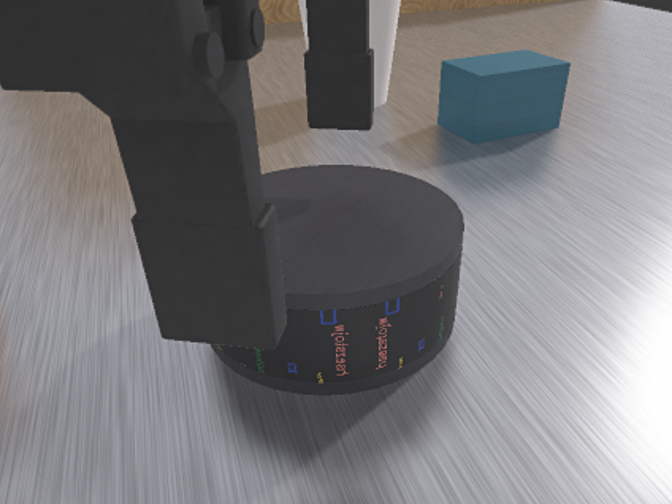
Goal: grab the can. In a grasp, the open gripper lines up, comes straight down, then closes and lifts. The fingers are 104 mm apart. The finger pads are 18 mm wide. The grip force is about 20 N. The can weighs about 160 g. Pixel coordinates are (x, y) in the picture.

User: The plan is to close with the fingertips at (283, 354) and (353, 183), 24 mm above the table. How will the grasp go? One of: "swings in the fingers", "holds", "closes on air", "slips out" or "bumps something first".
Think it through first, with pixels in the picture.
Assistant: Way in: clear.
The fingers overlap it by 11 mm from their tips.
Width at the pads: 84 mm
Once gripped, the pads press on it head-on.
Weight: about 160 g
Center of mass: (328, 264), 0 mm horizontally from the middle of where it's gripped
The pads can hold that.
Answer: holds
